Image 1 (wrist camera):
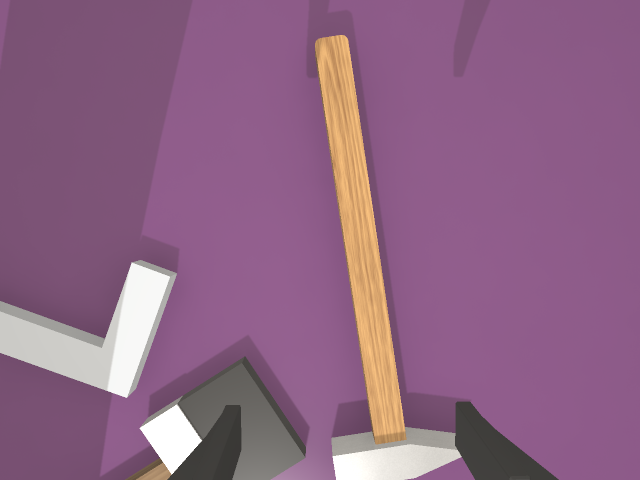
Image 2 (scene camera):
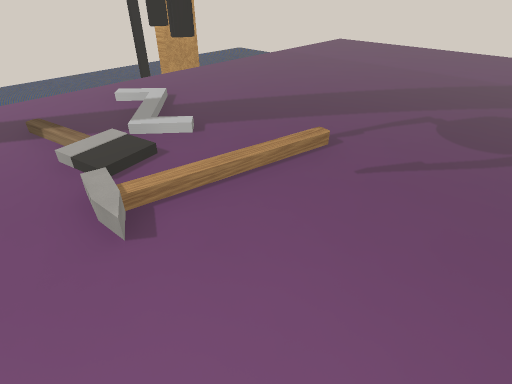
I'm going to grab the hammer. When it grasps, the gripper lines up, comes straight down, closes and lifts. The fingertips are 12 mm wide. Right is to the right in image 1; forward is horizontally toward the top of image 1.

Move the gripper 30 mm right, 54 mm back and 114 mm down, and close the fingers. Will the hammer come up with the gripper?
Yes.

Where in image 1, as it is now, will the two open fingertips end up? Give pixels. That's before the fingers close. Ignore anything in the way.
[325, 421] and [443, 419]

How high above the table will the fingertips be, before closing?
10 mm

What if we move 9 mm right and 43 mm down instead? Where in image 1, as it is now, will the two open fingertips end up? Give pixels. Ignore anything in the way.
[279, 377] and [444, 374]

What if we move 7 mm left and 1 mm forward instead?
[221, 423] and [435, 420]
